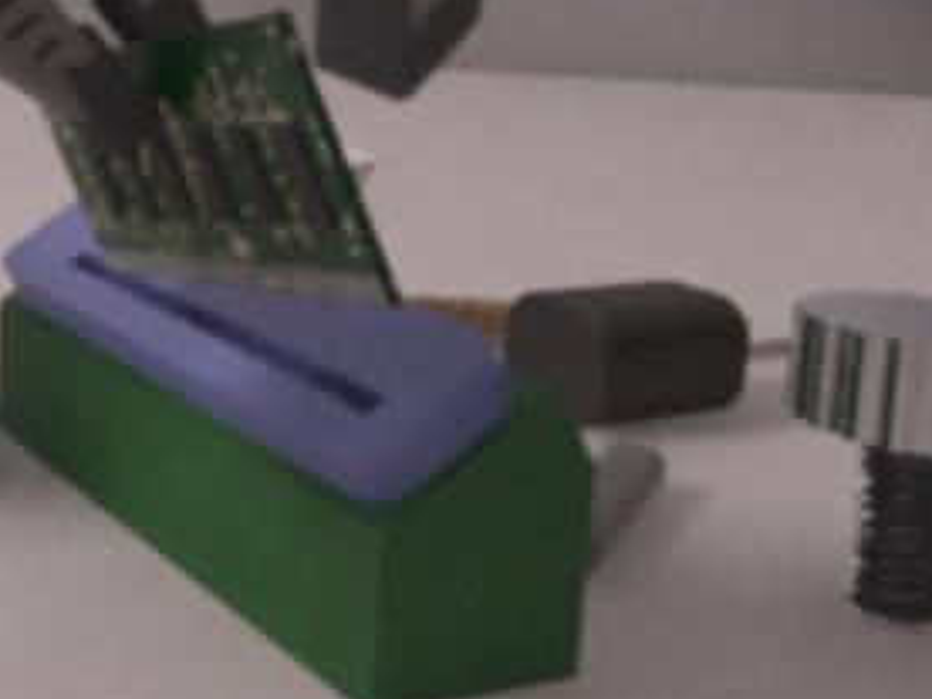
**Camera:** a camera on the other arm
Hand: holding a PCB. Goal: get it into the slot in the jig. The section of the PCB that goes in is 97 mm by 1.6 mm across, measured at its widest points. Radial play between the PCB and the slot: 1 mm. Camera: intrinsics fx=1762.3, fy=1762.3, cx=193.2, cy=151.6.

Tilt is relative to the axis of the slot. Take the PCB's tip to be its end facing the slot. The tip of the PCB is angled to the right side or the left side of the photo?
It is angled to the left side.
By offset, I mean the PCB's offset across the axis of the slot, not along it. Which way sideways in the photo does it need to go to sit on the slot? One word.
left
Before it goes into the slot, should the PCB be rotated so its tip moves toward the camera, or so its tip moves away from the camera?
It should be rotated so its tip moves away from the camera.
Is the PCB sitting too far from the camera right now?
No
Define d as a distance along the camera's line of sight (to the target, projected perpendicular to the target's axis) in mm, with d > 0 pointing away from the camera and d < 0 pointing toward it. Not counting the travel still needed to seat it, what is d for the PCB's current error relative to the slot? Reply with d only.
-29.7
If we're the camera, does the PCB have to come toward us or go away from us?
away from us
